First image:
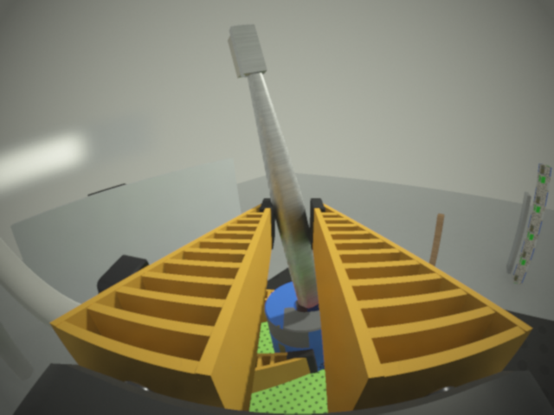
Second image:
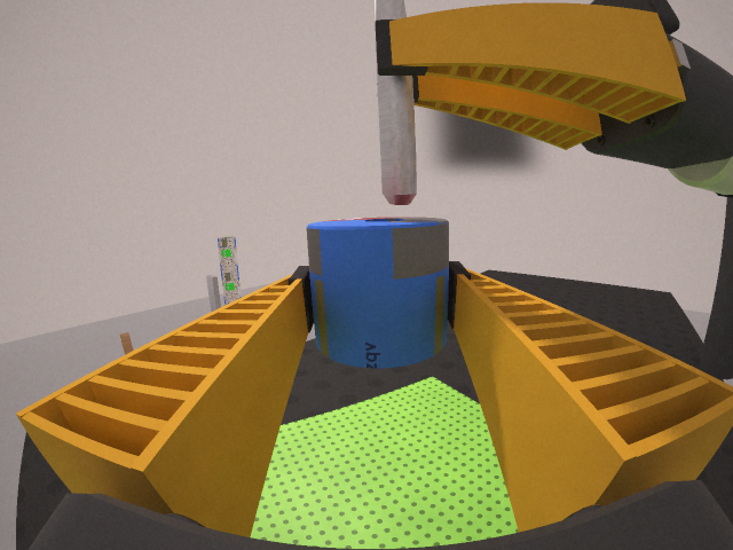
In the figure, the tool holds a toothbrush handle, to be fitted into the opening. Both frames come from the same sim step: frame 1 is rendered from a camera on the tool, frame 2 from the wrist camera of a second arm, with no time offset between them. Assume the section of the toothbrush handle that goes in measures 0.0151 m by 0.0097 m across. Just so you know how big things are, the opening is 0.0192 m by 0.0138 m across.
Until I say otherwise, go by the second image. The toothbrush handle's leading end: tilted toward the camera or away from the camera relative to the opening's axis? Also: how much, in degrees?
away, 7°
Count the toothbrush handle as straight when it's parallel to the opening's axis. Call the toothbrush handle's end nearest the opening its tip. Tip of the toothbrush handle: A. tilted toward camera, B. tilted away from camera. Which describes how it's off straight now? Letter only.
B
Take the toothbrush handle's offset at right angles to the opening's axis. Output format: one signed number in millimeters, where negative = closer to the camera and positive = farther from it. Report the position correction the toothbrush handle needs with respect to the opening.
-1.8
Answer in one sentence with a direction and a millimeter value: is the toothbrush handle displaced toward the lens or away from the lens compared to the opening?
It is displaced 1.8 mm away from the lens.
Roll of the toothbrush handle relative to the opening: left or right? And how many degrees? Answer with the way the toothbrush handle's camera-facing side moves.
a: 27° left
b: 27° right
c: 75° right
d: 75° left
b
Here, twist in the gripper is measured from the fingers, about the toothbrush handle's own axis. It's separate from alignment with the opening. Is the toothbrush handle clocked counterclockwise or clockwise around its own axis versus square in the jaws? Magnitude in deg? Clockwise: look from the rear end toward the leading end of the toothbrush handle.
counterclockwise, 27°
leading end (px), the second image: [399, 203]
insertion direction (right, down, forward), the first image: [0.13, 0.94, 0.31]
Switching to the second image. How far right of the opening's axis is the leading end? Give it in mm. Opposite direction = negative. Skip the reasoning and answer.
5.6
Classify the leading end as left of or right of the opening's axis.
right
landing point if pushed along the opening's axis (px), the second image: [399, 219]
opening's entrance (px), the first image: [309, 304]
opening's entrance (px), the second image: [384, 220]
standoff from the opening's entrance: 5.6 mm
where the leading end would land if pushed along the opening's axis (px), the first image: [312, 310]
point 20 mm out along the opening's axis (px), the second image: [382, 164]
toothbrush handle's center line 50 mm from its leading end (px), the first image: [293, 224]
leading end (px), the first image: [311, 303]
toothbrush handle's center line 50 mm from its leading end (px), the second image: [393, 67]
